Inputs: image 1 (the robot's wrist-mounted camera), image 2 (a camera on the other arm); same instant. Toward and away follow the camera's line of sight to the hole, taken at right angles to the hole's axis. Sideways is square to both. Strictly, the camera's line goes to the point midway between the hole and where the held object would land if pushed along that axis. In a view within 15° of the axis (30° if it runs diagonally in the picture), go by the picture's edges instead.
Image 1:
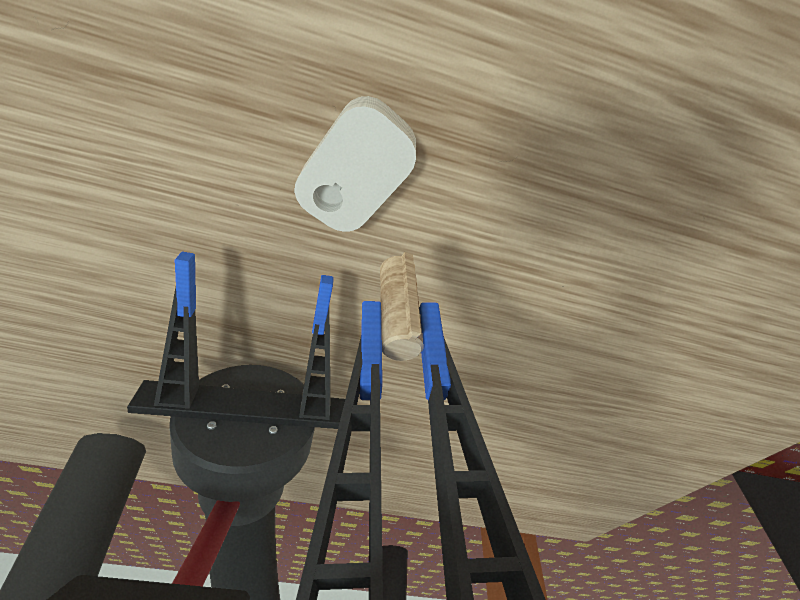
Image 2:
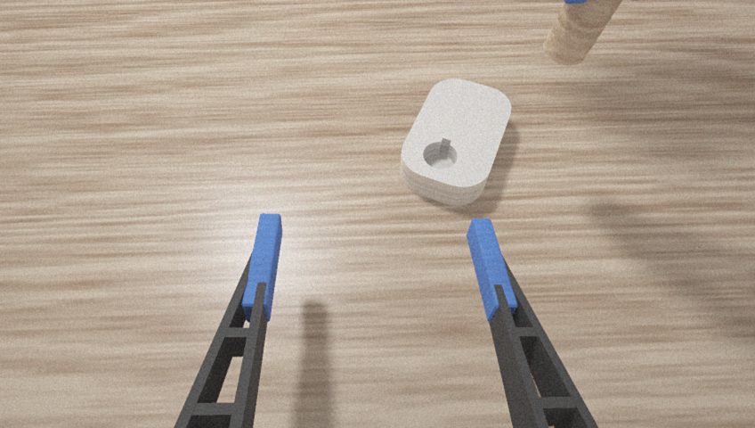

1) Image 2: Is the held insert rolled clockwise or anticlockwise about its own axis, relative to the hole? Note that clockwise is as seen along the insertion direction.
Anticlockwise

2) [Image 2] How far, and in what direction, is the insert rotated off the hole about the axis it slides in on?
12 degrees counterclockwise

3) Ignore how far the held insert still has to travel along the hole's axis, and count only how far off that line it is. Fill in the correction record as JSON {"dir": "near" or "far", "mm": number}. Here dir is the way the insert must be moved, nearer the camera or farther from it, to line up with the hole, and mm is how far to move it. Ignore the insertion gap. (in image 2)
{"dir": "near", "mm": 17.0}

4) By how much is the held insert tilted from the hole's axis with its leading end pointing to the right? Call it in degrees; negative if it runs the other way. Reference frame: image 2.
-6

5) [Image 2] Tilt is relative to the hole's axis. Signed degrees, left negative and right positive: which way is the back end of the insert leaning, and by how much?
+6°

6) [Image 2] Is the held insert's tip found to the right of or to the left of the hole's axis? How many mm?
29.4 mm right

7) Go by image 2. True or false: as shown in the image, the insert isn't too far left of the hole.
True
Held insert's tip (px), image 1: (397, 267)
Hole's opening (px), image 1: (327, 198)
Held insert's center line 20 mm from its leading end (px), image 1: (399, 306)
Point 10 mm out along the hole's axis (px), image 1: (323, 210)
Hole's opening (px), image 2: (440, 155)
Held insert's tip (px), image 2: (562, 52)
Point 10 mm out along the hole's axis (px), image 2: (443, 138)
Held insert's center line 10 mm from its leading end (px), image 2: (579, 24)
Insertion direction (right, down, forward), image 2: [0.01, 0.52, 0.86]
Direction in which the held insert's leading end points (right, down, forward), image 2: [-0.09, 0.48, 0.87]
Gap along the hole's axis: 43.3 mm
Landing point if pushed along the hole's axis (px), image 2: (522, 143)
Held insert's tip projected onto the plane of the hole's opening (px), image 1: (401, 209)
